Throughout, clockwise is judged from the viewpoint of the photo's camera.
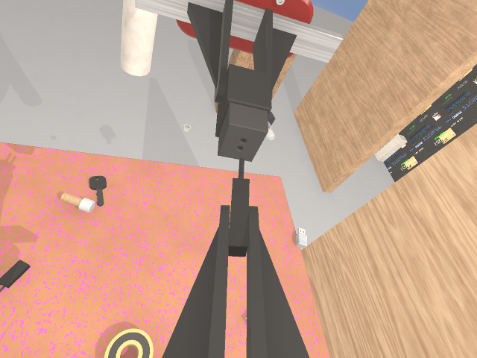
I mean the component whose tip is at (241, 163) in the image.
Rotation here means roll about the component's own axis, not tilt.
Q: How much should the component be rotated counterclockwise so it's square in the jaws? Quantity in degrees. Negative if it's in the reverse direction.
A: 0
